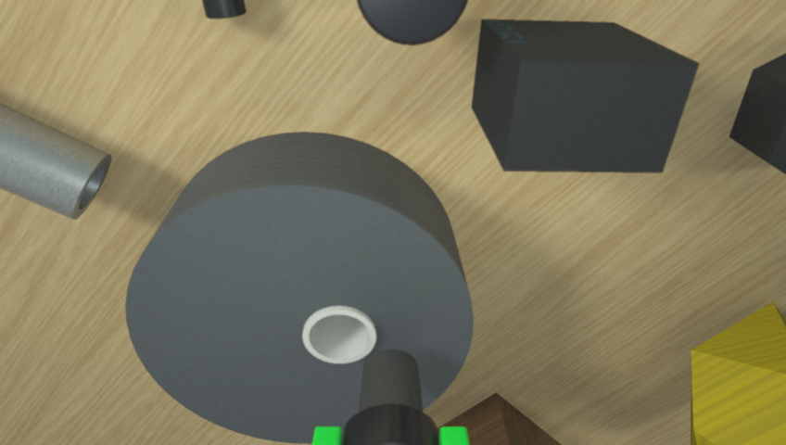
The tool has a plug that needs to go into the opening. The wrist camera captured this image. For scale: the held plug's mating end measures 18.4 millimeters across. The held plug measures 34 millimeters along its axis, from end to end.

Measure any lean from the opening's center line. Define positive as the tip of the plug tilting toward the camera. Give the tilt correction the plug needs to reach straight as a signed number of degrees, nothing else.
-3

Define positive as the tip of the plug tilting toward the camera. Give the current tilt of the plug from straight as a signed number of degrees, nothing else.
3

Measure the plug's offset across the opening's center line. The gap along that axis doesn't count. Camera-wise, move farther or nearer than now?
Nearer

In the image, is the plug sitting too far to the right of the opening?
Yes

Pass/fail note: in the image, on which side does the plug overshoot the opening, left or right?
Right

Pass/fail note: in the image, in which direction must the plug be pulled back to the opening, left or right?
Left

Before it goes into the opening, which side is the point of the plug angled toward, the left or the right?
It's angled toward the right.
